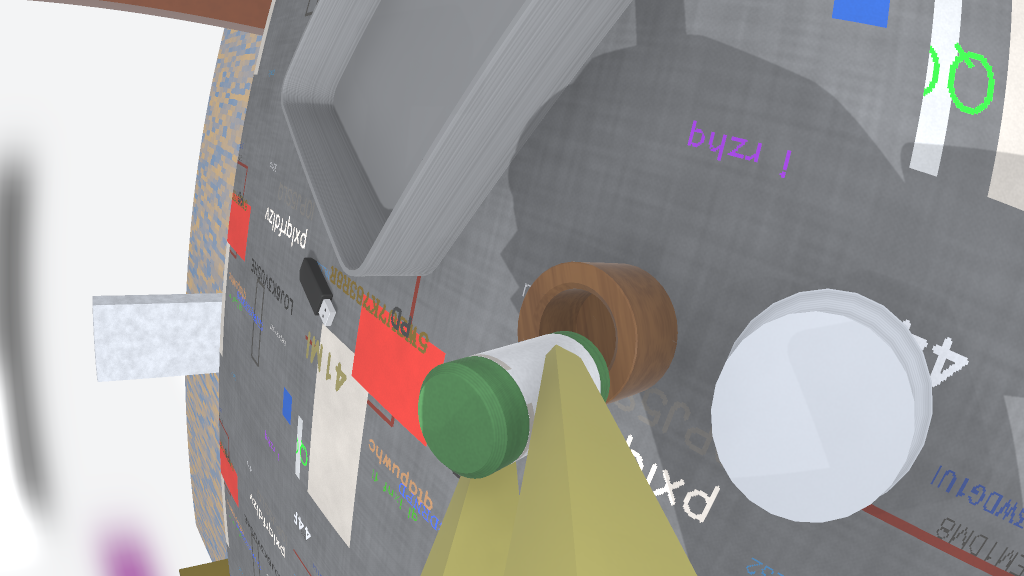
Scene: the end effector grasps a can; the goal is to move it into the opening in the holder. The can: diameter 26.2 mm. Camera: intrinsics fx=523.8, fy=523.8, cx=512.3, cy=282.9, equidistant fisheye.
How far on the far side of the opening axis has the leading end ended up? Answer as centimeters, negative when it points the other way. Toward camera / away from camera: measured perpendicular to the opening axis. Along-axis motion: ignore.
-0.39
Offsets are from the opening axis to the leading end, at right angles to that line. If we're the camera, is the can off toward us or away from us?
toward us
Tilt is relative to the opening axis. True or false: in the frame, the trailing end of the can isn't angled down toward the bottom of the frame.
False
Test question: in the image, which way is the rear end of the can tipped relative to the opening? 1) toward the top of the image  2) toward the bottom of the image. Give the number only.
2
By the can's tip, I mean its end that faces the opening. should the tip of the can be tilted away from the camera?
no
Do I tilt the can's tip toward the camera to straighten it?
Yes.
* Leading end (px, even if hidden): [571, 375]
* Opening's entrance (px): [571, 337]
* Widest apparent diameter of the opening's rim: 96 px
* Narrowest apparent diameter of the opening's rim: 76 px
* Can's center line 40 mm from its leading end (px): [475, 415]
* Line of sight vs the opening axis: 38°
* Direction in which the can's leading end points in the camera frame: [0.62, -0.08, 0.78]
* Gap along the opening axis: 0.84 cm
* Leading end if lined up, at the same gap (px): [553, 339]
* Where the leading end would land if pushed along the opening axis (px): [589, 371]
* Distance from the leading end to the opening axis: 1.17 cm
